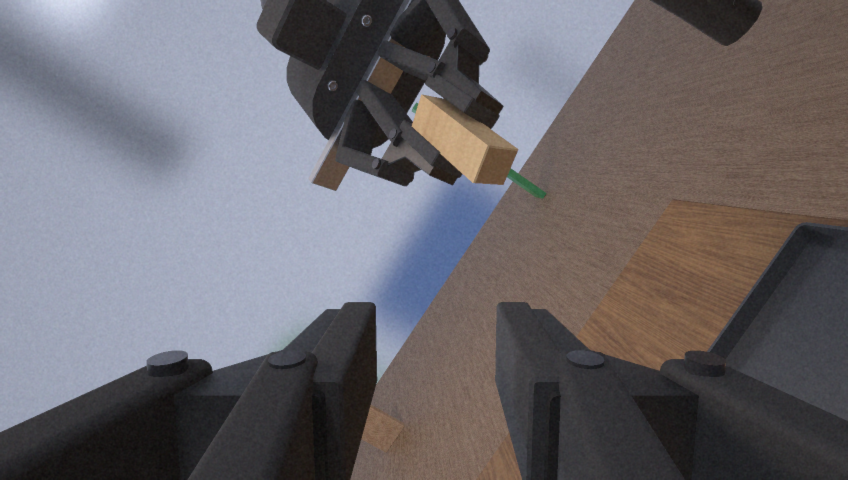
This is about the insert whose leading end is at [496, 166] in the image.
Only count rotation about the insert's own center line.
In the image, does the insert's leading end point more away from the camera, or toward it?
Toward
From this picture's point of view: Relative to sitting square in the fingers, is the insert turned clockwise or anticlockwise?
Anticlockwise
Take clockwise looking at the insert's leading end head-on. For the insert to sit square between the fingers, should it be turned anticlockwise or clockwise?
Clockwise
